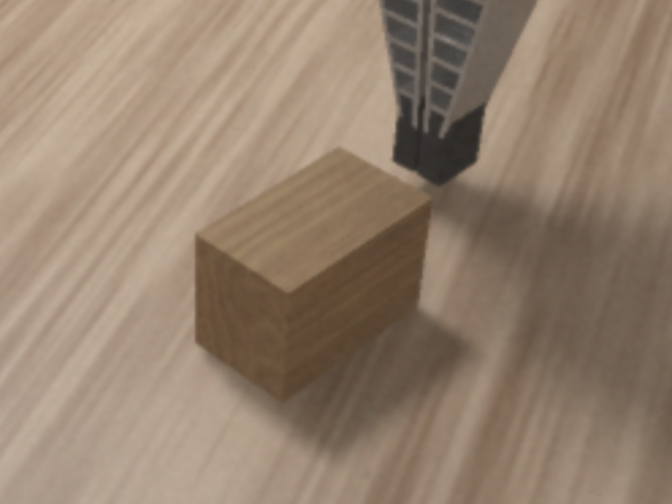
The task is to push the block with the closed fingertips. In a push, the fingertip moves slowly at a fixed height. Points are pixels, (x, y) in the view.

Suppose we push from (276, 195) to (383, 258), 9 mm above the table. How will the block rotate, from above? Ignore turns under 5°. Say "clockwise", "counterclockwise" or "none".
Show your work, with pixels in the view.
In the view, it goes mostly right.
The center of mass is at (311, 271). Projected to the push's height, it's at (309, 297).
The push's line passes above the center of mass.
Pushing right, above the center of mass, turns it clockwise.
Answer: clockwise
